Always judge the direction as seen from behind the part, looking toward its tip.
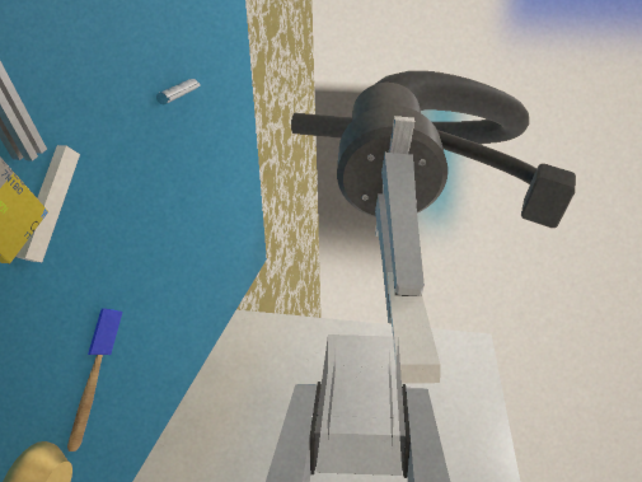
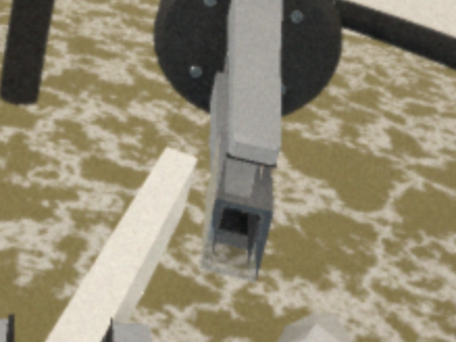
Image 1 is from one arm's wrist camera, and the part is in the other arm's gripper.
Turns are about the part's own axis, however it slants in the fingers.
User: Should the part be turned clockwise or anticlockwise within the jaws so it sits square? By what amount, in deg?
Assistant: anticlockwise, 9°
